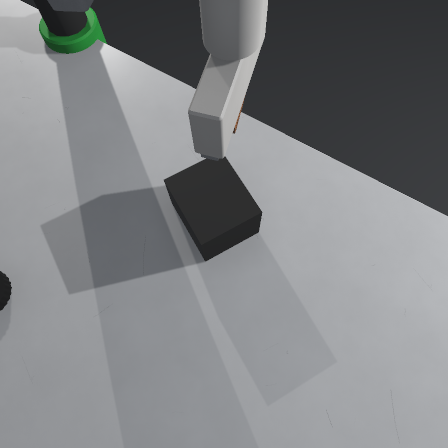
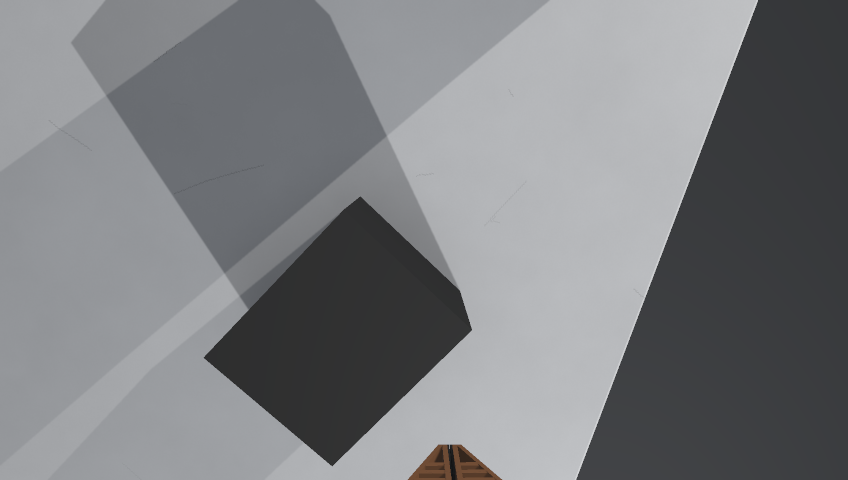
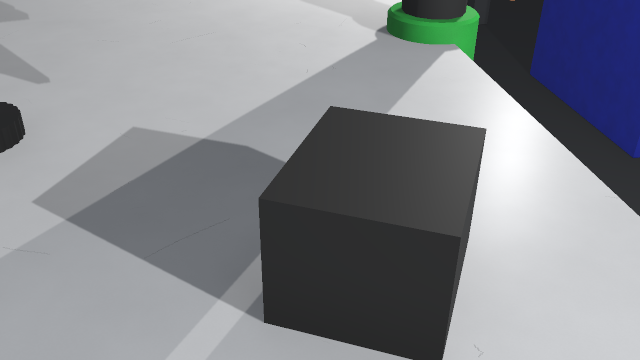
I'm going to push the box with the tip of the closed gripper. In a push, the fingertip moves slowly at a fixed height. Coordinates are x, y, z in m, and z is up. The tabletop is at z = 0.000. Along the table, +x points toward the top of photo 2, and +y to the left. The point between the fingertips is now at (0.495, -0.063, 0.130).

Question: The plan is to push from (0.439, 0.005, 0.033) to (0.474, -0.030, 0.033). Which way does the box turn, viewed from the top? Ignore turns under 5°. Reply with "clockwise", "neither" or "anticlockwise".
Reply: anticlockwise
